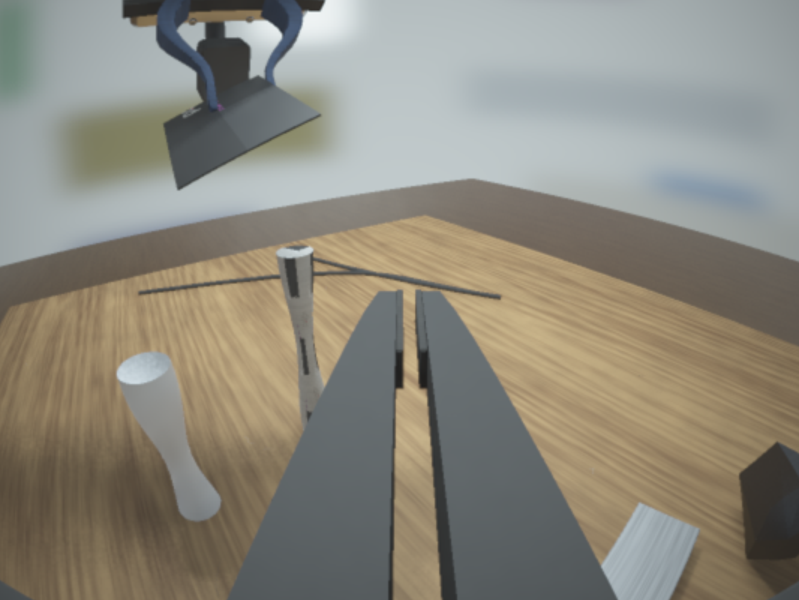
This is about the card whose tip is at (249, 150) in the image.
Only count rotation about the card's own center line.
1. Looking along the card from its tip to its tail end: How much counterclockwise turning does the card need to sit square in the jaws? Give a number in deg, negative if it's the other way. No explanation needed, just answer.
-22
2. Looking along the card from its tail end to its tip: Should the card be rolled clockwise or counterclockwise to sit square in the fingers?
counterclockwise
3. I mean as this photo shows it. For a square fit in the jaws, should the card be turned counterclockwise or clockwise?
clockwise
